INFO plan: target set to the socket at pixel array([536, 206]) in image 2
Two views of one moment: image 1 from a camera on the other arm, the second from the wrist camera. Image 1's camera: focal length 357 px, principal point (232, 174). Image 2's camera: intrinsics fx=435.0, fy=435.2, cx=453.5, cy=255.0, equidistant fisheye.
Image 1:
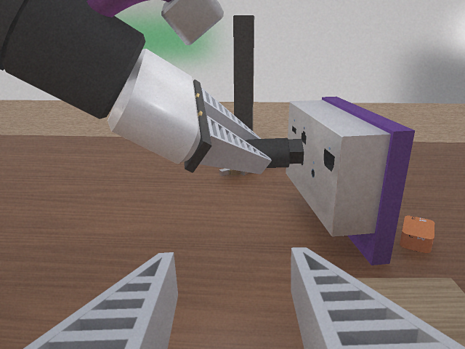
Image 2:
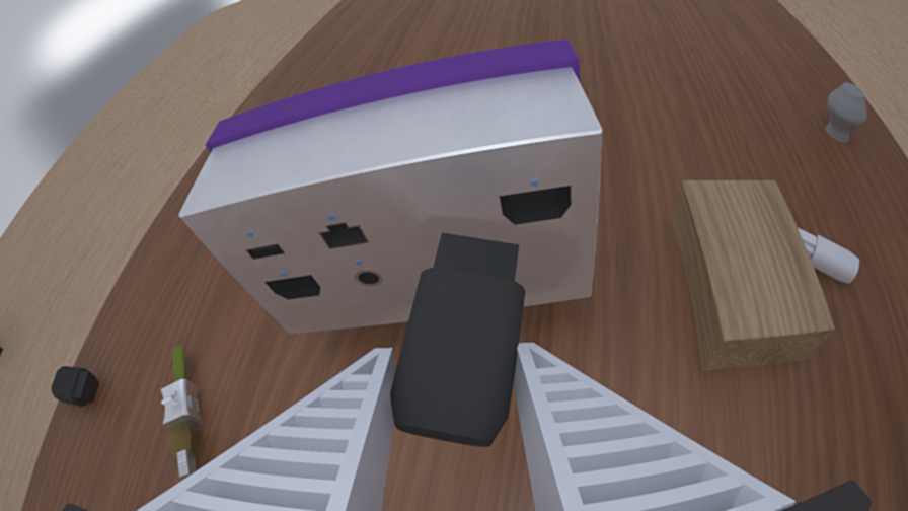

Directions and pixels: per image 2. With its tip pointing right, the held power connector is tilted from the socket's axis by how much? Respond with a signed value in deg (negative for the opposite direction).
+13
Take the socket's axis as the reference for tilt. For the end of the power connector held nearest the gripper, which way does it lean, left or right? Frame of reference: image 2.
left
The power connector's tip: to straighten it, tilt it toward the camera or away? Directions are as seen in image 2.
Away, by 3°.
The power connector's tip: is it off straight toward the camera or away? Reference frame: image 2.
Toward, by 3°.
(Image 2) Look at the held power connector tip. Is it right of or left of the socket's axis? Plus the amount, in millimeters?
left, 16.4 mm
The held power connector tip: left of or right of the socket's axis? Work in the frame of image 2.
left
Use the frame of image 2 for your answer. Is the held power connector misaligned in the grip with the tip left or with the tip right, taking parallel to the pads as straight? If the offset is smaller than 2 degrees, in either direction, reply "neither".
right
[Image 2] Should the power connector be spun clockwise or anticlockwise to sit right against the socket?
anticlockwise
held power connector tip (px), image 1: (302, 151)
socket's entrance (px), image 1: (328, 160)
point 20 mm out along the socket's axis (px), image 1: (301, 162)
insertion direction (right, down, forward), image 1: [0.99, -0.06, 0.12]
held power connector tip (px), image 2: (479, 251)
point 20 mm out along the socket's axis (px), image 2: (548, 266)
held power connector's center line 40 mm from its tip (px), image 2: (448, 410)
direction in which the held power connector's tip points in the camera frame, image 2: [0.19, -0.83, 0.53]
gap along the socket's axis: 13.6 mm
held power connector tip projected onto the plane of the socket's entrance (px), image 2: (476, 211)
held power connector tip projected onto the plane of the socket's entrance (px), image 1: (320, 151)
